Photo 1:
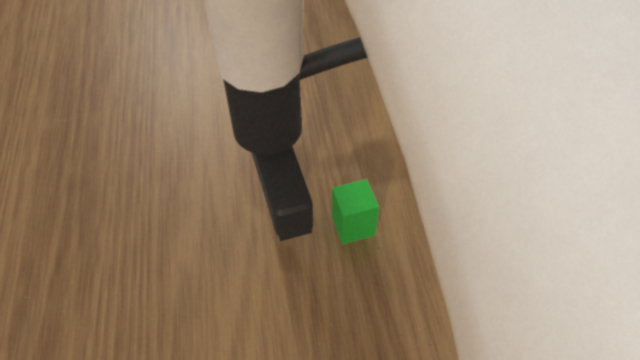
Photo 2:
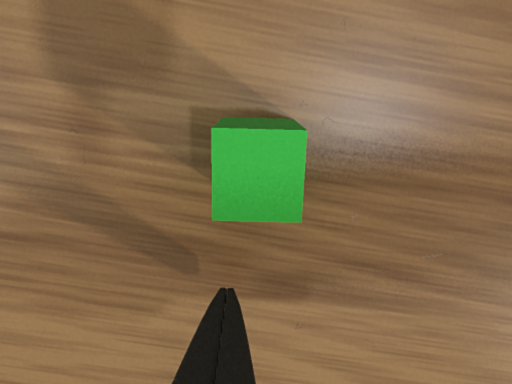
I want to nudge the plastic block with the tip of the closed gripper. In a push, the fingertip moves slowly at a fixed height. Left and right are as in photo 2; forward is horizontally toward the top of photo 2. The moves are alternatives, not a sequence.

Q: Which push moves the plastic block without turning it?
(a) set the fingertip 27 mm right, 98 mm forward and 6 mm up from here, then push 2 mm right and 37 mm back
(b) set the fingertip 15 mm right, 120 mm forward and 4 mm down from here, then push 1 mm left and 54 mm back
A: (b)
